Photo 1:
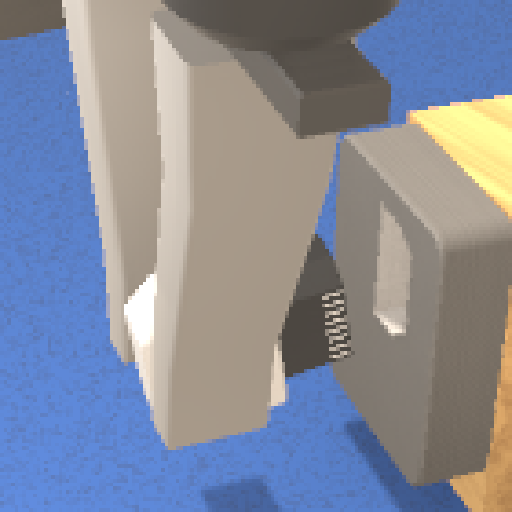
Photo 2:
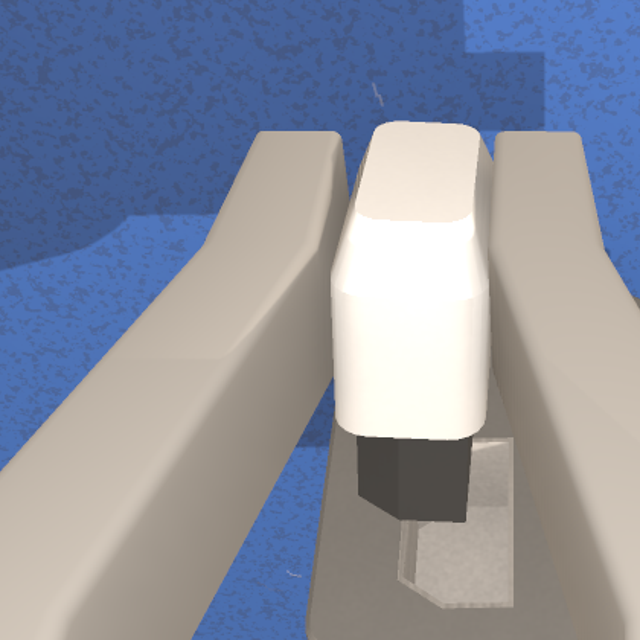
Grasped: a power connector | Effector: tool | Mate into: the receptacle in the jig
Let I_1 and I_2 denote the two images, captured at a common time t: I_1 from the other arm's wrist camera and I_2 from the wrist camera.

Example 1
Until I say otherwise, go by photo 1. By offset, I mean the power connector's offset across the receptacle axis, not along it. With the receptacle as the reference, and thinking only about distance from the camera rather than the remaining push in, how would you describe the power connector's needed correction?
Further from the camera
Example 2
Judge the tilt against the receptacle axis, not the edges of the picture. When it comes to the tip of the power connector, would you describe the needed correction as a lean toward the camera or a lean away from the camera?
Away
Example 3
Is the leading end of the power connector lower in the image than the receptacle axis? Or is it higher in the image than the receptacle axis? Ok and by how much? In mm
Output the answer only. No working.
2.1 mm lower
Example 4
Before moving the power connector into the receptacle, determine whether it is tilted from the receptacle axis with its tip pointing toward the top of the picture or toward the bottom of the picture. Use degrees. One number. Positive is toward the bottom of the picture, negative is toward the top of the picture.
-6
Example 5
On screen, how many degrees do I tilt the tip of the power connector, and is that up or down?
6°, down
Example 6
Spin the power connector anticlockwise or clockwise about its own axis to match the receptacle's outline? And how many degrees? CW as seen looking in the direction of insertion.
2° anticlockwise
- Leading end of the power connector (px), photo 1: [336, 302]
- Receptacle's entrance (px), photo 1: [393, 278]
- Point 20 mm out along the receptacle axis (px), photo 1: [290, 299]
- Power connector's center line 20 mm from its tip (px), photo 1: [229, 336]
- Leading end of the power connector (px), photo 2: [419, 450]
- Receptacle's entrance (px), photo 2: [457, 518]
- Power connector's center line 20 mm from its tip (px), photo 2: [420, 303]
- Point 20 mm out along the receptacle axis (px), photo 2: [449, 405]
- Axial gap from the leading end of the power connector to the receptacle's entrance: 12.7 mm
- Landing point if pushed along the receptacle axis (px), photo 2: [426, 519]
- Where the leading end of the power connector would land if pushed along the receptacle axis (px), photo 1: [402, 288]
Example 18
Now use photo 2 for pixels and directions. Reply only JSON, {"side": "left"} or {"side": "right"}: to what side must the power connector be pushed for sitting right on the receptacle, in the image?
{"side": "right"}
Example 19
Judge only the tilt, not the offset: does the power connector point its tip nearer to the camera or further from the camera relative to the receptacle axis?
Nearer
